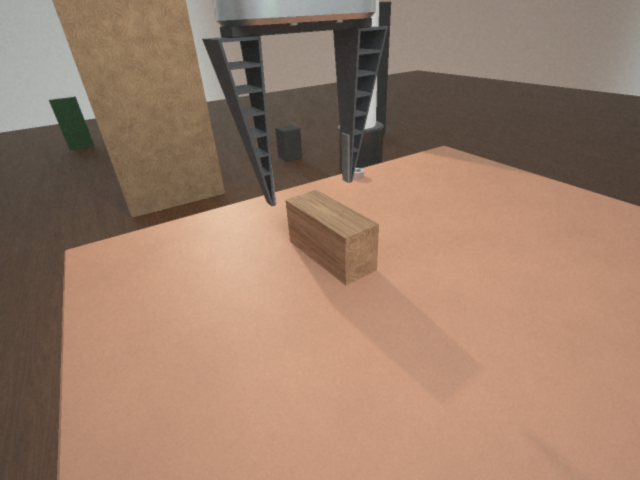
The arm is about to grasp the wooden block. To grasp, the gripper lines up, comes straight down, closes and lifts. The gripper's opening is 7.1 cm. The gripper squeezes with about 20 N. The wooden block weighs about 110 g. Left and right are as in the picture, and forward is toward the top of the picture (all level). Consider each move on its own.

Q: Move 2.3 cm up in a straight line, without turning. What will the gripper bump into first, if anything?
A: Nothing

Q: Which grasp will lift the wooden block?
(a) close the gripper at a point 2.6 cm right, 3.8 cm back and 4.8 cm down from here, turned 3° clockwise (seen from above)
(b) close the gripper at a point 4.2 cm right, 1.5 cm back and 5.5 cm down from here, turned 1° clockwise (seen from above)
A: (b)

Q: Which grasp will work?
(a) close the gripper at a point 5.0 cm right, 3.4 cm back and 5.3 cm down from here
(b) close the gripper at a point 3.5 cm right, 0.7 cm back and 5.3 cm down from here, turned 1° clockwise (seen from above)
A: (b)

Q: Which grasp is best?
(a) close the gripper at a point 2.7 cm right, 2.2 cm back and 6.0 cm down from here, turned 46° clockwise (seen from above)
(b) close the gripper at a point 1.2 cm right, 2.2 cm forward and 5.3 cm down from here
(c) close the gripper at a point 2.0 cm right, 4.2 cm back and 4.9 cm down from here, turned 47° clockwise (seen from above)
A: (b)

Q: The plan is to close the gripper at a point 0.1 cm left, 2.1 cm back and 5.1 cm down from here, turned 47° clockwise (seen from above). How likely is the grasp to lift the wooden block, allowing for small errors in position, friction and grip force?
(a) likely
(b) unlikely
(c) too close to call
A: b

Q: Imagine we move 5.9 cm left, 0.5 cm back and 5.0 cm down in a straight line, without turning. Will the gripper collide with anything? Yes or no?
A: Yes

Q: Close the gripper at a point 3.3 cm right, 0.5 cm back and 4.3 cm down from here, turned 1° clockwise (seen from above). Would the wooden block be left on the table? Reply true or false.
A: false

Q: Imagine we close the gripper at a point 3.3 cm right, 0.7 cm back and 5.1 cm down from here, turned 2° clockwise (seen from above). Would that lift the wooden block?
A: Yes.

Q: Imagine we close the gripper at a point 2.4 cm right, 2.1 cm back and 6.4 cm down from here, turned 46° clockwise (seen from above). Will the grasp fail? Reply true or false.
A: true

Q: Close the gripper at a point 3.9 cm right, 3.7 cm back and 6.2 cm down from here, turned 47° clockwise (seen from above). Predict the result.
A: A finger catches its edge, and pushes it aside.

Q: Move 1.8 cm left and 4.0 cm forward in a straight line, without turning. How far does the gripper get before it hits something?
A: All the way

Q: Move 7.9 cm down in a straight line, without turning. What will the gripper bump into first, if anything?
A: The wooden block

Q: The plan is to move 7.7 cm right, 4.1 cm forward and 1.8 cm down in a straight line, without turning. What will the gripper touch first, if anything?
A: Nothing
